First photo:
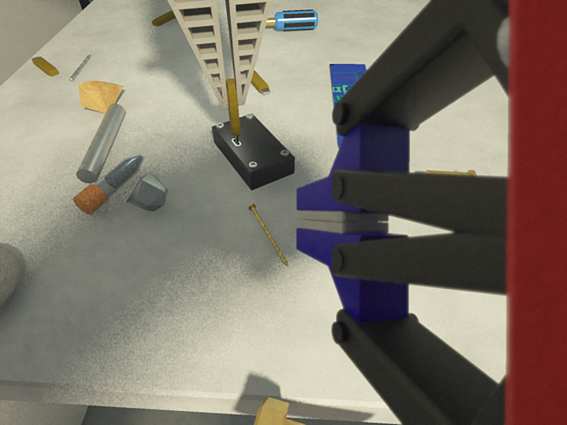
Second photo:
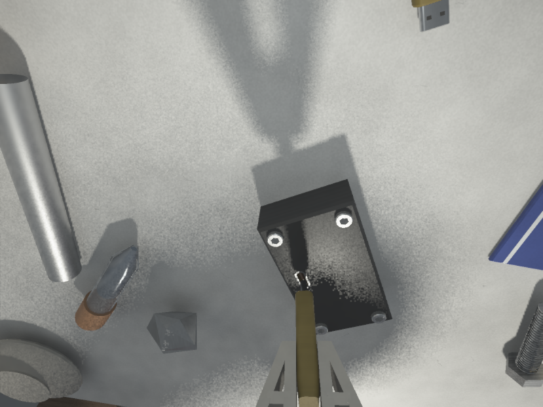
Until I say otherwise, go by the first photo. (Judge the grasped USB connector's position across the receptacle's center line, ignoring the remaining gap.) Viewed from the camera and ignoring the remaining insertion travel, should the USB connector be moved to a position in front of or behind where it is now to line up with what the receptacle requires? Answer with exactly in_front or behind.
behind
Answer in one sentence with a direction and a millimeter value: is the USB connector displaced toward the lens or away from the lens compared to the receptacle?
It is displaced 1.0 mm toward the lens.
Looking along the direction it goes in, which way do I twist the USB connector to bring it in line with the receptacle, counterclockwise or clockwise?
Twist it 18° counterclockwise.
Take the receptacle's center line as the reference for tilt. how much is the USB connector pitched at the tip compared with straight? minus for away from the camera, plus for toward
+2°
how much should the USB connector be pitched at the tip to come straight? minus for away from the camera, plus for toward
-2°
